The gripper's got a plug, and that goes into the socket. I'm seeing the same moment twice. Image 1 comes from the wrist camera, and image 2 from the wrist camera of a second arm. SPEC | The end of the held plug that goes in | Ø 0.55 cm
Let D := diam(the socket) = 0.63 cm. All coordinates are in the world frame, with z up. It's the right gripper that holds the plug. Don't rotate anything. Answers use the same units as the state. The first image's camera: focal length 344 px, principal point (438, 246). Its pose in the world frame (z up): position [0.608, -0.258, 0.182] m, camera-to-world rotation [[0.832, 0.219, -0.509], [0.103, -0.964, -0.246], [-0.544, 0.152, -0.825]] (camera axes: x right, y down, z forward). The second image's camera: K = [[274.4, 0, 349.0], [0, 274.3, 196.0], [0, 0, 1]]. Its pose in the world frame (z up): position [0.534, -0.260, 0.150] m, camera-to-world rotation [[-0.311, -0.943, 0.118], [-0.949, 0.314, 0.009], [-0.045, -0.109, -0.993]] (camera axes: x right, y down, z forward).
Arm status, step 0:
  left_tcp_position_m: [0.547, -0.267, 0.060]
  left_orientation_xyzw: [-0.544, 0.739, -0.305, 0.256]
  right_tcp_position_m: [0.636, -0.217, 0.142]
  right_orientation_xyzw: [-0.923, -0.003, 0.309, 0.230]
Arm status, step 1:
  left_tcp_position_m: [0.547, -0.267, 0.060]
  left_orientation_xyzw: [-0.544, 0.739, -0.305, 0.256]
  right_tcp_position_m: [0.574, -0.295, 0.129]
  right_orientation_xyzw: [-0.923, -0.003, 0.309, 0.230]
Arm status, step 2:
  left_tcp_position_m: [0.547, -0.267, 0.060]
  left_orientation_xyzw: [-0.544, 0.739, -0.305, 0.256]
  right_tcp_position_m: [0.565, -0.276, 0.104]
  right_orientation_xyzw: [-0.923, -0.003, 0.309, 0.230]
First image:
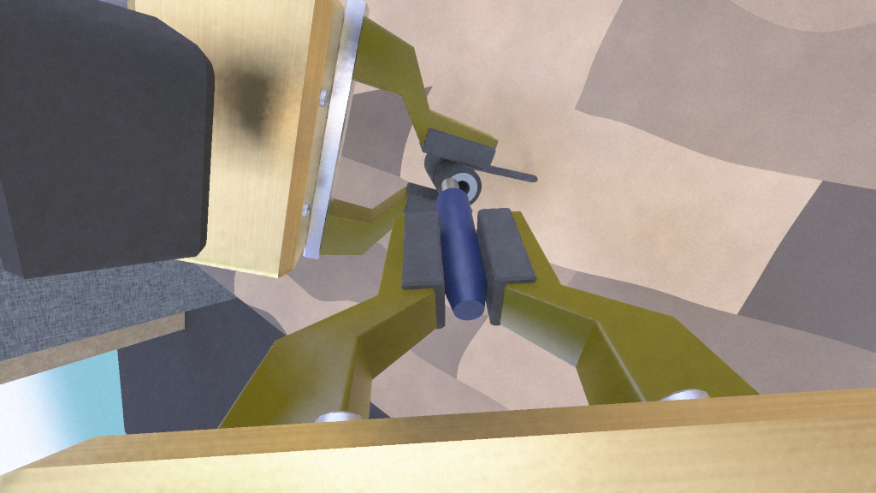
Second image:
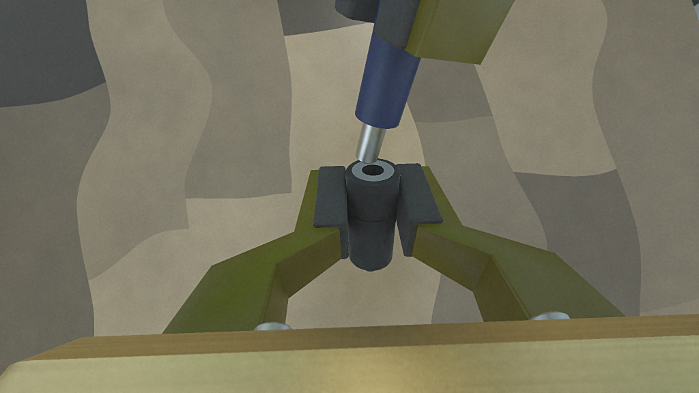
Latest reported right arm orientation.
[-0.923, -0.003, 0.309, 0.230]
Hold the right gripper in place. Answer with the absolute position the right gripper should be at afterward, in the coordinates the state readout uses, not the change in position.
[0.565, -0.276, 0.104]
